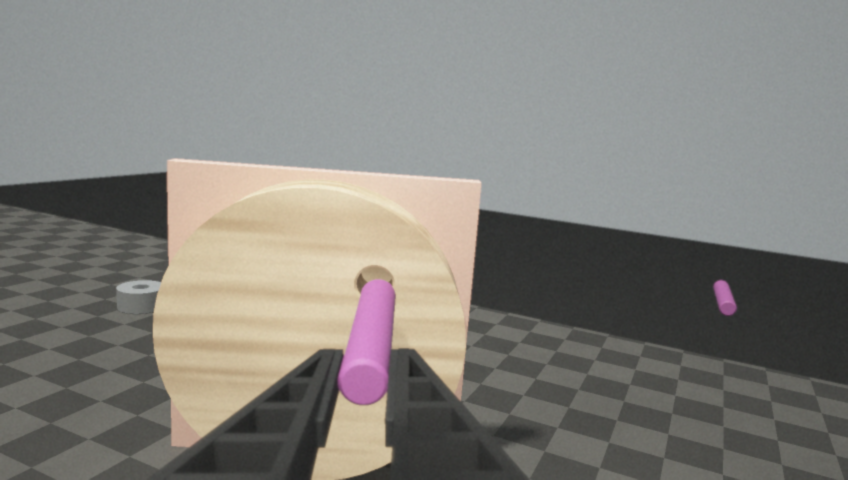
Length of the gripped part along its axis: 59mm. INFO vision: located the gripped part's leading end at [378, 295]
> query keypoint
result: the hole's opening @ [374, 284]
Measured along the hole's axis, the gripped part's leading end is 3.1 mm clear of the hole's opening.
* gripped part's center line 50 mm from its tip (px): [366, 366]
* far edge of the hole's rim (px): [371, 301]
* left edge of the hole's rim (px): [356, 281]
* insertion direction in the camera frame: [-0.02, -0.22, 0.98]
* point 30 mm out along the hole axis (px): [367, 319]
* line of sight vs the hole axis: 17°
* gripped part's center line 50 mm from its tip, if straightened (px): [366, 366]
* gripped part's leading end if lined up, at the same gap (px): [373, 287]
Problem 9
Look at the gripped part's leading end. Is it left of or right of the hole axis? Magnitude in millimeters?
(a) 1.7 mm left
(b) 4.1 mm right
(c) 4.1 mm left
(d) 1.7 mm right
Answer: d
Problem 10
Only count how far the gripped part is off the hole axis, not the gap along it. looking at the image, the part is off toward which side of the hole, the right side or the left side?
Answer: the right side
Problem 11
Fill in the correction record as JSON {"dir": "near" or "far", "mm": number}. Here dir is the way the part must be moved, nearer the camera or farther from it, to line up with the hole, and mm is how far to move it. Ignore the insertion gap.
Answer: {"dir": "near", "mm": 2.1}
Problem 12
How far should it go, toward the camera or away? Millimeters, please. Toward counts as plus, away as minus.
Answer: +2.1 mm
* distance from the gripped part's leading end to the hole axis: 2.7 mm
